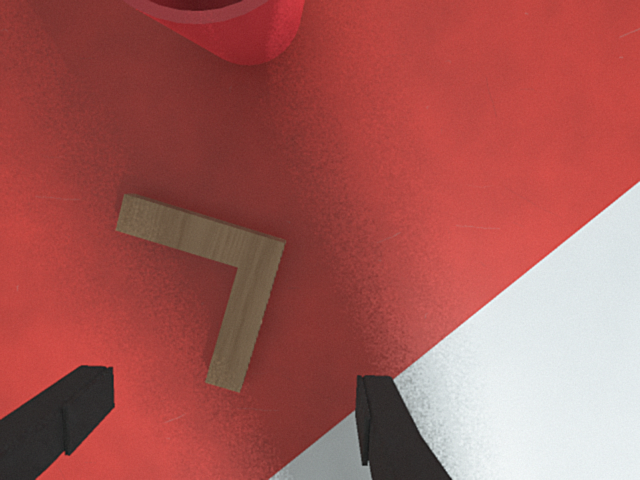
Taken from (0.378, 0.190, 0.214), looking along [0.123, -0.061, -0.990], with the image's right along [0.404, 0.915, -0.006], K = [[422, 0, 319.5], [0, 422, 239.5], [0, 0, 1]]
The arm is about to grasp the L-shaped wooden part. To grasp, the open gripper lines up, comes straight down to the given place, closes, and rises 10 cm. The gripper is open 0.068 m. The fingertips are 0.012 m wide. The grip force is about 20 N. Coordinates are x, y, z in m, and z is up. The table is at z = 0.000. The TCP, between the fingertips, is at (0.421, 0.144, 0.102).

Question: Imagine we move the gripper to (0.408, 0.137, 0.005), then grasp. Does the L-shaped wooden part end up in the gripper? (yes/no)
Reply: yes

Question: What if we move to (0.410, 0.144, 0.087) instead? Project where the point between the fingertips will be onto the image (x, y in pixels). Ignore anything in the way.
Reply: (229, 334)

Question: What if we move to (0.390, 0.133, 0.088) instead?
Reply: (169, 292)

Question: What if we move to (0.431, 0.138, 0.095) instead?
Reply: (235, 414)

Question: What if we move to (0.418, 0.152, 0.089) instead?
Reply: (263, 352)

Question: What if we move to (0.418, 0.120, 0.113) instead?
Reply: (136, 436)

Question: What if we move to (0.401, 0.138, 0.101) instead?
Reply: (185, 333)

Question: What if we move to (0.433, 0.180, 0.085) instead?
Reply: (361, 354)

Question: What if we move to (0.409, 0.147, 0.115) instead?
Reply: (215, 369)
